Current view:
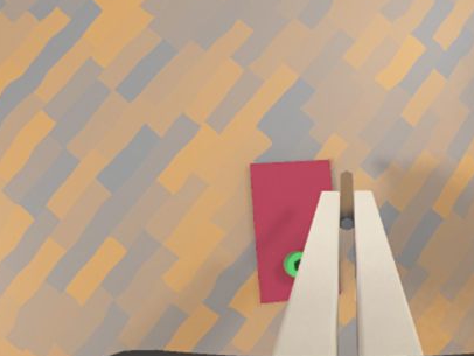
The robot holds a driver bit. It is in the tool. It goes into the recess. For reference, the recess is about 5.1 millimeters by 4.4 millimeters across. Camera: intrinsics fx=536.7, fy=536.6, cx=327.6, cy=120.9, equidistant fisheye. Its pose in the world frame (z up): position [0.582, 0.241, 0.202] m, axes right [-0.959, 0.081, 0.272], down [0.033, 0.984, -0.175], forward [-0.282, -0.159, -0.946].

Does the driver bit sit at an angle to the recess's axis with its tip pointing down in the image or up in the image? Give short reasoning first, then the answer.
Tip at (346, 176)
30 mm back along its center line: (346, 218)
If it were straight, that would be at (378, 168)
The difference has a component of 49.2 px down in the image
At about 3.46 px/mm, that's 49.2 / 3.46 = 14.2 mm
Its tail end leans asin(14.2 / 30) = 28° that way, so its tip points up in the image
Answer: Up

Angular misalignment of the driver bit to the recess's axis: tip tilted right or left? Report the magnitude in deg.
Right, 15°

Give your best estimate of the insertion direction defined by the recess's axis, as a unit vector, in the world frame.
[0.00, 0.00, -1.00]

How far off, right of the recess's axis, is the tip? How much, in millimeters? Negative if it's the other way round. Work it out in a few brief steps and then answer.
Tip at (346, 176), recess at (300, 265)
Gap along the axis ≈ 19.1 mm
Pushed straight in, it lands at (331, 180)
Its miss has a component of 30.5 px right
Scale that way ≈ 2.63 px/mm
Offset = 30.5 / 2.63 = 11.6 mm
Answer: 11.6

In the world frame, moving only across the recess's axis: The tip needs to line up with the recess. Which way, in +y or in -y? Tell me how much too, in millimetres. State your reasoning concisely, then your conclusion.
Move right ≈ -11.6 mm, along [-1.00, 0.08, 0.00]
Move down in the image ≈ 31.6 mm, along [0.08, 1.00, 0.00]
y: -11.6 × 0.08 + 31.6 × 1.0 = 30.7 mm
Answer: +y, 30.7 mm

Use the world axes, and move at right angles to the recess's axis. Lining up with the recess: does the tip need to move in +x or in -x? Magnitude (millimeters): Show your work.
Move right ≈ -11.6 mm, along [-1.00, 0.08, 0.00]
Move down in the image ≈ 31.6 mm, along [0.08, 1.00, 0.00]
x: -11.6 × -1.0 + 31.6 × 0.08 = 14.1 mm
Answer: +x, 14.1 mm

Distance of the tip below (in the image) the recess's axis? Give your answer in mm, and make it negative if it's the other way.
-31.6

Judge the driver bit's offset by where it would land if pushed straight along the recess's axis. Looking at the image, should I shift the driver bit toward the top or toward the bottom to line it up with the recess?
Shift it toward the bottom of the image.
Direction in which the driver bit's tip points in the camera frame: [0.03, -0.31, 0.95]
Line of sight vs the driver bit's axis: 24°
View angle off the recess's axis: 14°
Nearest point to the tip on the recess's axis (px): (313, 270)
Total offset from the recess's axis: 33.7 mm
